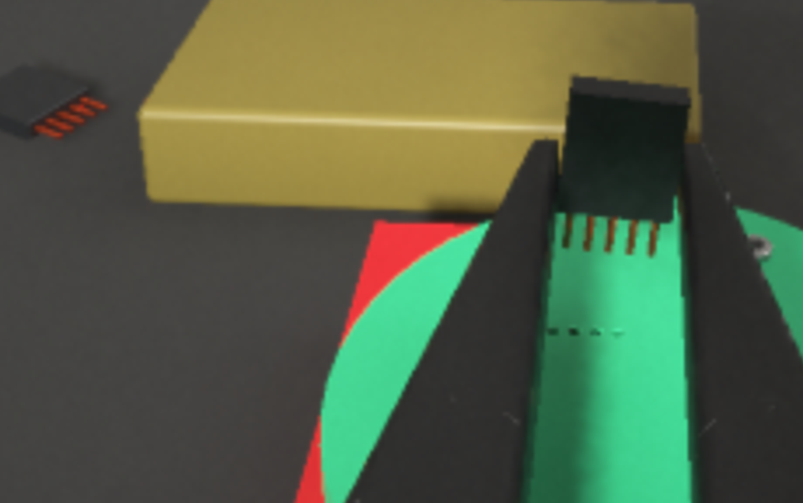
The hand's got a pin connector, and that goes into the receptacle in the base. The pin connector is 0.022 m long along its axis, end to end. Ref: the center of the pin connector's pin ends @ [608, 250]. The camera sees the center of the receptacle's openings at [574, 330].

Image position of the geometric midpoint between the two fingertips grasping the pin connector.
[618, 169]

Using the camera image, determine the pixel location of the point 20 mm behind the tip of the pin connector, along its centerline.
[628, 106]

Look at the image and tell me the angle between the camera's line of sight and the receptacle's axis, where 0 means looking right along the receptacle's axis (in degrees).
49 deg

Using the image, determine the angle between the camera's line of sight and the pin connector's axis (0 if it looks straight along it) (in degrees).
52 deg

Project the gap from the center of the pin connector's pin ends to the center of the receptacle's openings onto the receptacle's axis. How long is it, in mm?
9 mm

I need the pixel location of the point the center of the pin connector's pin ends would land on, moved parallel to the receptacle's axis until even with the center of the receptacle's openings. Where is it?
[607, 308]

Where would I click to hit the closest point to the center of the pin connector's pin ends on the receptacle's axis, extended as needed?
[575, 272]

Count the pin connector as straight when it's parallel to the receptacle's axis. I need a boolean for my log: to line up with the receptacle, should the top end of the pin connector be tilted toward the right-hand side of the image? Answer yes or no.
no

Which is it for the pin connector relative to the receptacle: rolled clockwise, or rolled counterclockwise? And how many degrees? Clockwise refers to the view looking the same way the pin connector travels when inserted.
0 deg

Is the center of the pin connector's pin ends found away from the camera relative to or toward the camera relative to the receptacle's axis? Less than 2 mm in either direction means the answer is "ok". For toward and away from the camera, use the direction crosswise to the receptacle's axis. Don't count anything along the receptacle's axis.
Away
